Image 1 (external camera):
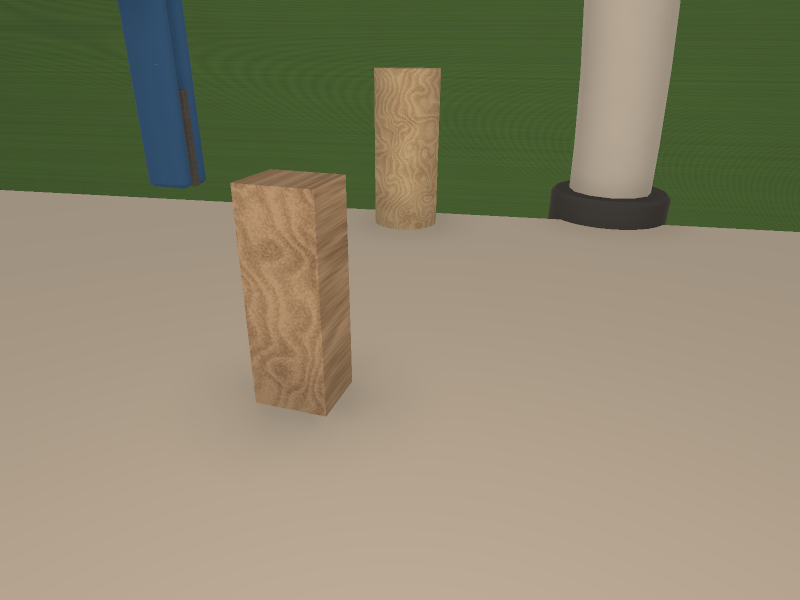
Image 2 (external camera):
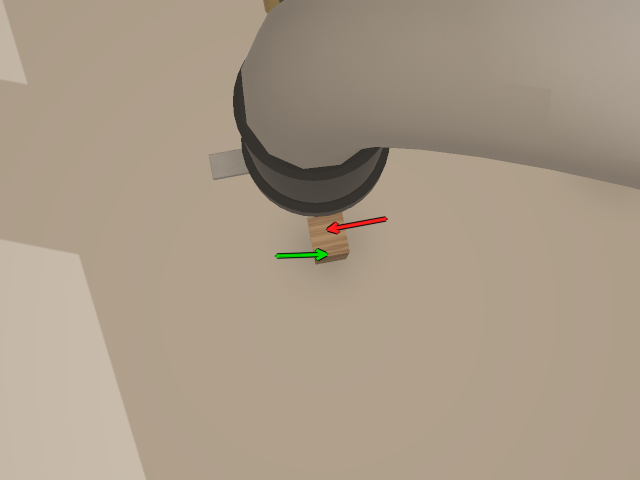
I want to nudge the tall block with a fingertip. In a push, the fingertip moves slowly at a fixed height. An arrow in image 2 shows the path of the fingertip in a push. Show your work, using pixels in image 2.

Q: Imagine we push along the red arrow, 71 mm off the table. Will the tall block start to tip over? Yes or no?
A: Center of mass: (327, 239)
Path: (385, 218) to (328, 229)
The push is 71 mm up, and the edge of the base is 12 mm past the center of mass.
Tipping takes table friction over about 0.2, and most tables have more.
Answer: Yes
